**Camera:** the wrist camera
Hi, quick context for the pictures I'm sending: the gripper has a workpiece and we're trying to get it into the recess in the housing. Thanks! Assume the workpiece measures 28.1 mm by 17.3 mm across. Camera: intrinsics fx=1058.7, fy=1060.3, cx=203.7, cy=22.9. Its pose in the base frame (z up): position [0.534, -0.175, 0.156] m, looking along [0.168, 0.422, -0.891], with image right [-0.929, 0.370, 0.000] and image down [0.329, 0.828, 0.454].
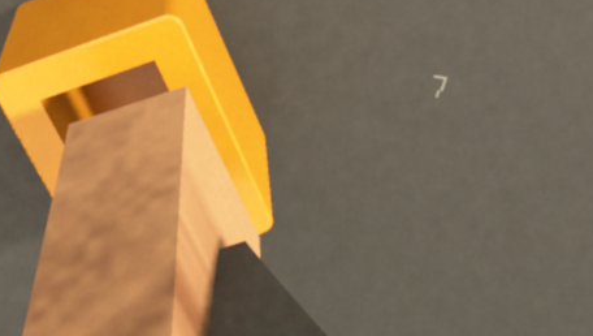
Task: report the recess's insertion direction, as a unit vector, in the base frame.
[0.00, 0.00, -1.00]

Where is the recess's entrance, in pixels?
(136, 158)

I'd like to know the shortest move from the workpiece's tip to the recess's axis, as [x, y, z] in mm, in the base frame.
[5.2, -0.1, 0.0]

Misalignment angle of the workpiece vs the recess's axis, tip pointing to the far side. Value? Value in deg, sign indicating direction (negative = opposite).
-2.9

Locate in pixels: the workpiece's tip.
(167, 180)

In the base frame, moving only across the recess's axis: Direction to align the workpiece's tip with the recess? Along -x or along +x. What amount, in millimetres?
5 mm +x

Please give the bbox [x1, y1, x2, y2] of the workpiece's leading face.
[69, 84, 259, 267]

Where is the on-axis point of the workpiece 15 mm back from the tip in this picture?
(161, 253)

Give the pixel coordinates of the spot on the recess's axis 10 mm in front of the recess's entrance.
(132, 198)

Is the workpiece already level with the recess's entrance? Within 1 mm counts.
No

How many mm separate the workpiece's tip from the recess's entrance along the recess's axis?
8 mm

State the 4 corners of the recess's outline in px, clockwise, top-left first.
(39, 100), (154, 59), (227, 212), (119, 247)

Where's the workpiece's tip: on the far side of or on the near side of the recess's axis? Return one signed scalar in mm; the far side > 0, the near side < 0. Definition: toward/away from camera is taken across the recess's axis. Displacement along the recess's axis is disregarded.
-2

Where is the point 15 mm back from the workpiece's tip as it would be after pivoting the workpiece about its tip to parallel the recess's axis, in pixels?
(163, 249)

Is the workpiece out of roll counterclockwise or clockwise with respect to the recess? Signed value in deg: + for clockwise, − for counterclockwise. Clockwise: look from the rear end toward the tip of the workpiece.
0.0

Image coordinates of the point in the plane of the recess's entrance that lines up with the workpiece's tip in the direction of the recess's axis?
(168, 147)

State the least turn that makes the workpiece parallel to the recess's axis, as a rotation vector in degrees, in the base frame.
[2, -2, 0]
